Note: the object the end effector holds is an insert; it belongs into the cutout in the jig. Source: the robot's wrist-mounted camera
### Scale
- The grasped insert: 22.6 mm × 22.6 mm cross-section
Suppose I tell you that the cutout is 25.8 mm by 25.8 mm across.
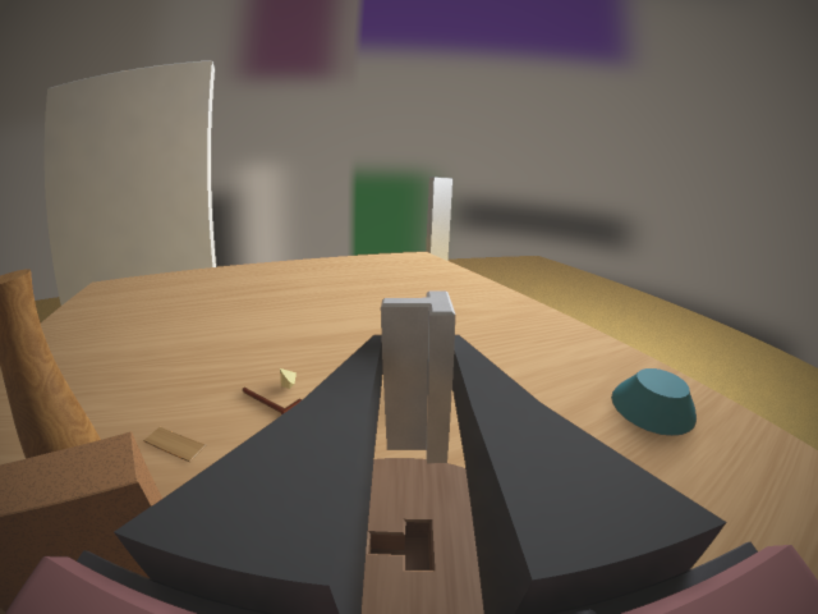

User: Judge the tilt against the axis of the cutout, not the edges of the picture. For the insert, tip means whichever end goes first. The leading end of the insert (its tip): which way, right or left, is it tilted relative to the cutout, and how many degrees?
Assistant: Right, 3°
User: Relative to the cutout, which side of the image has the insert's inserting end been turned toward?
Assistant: Right
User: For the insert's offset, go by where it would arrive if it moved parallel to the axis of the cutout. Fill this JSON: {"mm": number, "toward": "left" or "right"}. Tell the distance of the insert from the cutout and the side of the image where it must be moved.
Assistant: {"mm": 4, "toward": "left"}
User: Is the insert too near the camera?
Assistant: No
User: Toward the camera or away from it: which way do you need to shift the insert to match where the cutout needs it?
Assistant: Toward
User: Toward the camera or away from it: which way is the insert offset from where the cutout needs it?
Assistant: Away
